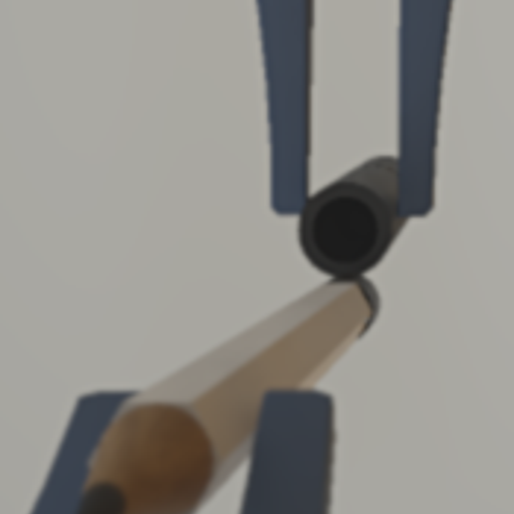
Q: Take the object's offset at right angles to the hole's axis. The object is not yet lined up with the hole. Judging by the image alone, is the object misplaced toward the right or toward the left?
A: Toward the right
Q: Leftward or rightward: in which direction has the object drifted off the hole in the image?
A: Rightward
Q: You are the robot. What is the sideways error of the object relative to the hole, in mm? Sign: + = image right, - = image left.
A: +1.0 mm
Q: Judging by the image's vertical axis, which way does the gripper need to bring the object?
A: Up
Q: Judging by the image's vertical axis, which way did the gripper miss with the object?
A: Down
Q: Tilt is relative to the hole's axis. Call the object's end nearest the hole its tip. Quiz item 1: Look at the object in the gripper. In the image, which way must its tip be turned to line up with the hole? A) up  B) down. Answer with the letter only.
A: A
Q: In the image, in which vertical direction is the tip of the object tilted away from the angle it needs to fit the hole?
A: Down
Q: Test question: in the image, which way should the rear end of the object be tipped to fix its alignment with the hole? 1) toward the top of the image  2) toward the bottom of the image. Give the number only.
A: 2
